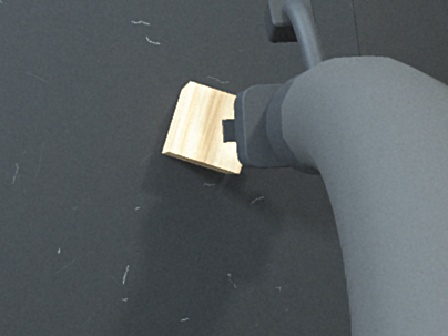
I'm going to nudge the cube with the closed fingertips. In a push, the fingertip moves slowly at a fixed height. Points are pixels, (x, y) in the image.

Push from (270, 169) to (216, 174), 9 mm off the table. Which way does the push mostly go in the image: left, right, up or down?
left

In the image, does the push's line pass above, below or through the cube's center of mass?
Below it

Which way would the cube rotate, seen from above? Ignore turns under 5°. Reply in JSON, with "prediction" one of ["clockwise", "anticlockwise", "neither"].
{"prediction": "clockwise"}
